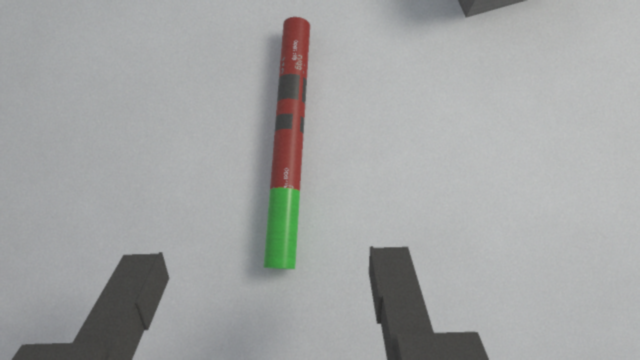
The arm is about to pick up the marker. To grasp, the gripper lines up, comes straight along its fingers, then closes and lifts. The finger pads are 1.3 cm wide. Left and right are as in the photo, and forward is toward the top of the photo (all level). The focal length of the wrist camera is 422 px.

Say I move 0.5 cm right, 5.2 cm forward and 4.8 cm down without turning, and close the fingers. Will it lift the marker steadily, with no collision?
Yes

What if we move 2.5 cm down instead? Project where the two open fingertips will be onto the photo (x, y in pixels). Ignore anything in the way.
(187, 267) and (363, 263)

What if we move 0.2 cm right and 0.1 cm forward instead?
(171, 262) and (373, 256)
